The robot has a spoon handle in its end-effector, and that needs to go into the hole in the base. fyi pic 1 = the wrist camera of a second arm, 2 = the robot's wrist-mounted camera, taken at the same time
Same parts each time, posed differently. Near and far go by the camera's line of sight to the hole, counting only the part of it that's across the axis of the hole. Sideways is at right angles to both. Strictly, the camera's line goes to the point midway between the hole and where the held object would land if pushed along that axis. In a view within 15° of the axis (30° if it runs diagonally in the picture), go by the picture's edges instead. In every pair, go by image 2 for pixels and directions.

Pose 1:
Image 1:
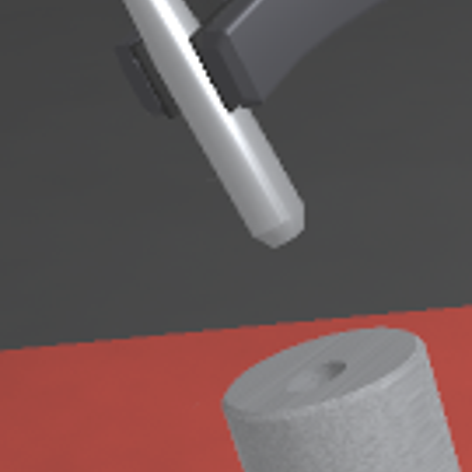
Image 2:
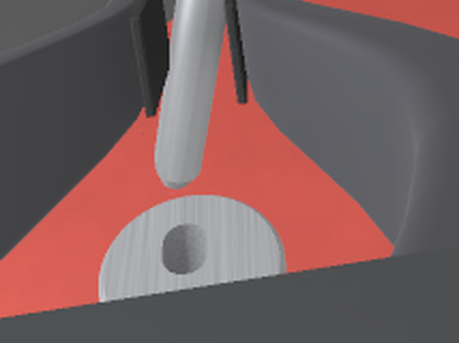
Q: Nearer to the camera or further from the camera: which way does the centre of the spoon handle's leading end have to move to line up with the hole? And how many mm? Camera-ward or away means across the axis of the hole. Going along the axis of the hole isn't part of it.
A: further, 4.5 mm
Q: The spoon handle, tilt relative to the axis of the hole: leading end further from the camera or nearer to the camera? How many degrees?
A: nearer, 4°
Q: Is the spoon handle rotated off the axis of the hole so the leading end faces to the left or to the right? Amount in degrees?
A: left, 12°

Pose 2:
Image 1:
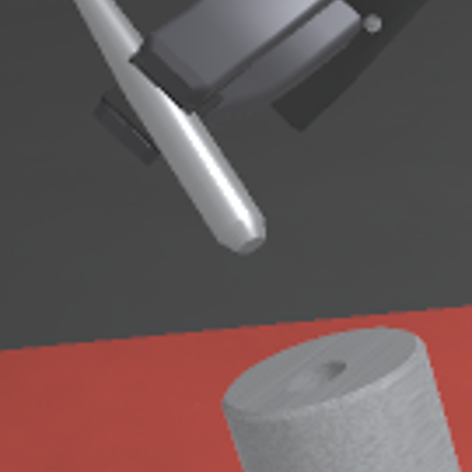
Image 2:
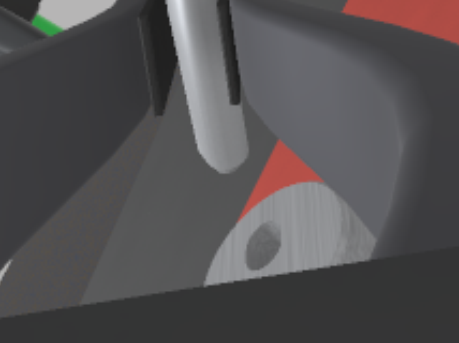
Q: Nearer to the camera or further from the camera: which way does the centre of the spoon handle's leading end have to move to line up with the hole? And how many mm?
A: further, 8.6 mm
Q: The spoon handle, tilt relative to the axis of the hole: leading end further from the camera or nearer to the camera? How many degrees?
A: further, 25°
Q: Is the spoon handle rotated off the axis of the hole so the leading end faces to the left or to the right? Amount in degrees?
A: left, 21°

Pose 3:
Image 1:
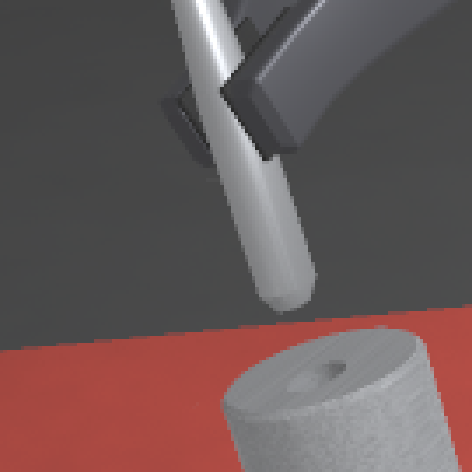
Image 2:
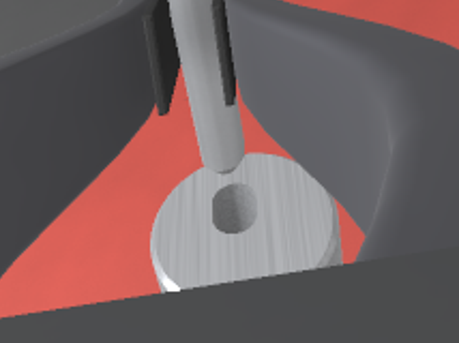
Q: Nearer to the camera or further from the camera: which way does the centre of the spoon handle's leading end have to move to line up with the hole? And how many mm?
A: 0.0 mm
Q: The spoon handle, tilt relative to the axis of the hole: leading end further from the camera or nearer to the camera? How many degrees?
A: 0°
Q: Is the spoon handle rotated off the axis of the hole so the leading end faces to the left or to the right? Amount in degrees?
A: 0°

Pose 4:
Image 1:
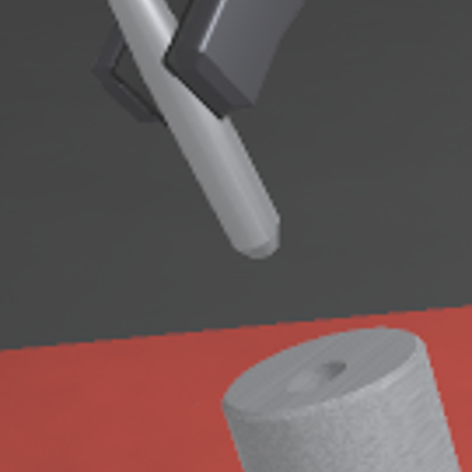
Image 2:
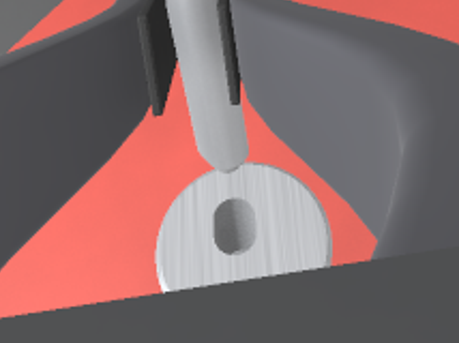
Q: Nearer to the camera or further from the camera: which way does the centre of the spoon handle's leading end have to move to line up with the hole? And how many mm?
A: nearer, 2.9 mm
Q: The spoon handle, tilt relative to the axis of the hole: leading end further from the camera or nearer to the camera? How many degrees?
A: nearer, 16°
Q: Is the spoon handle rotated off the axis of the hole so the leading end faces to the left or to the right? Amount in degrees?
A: right, 1°
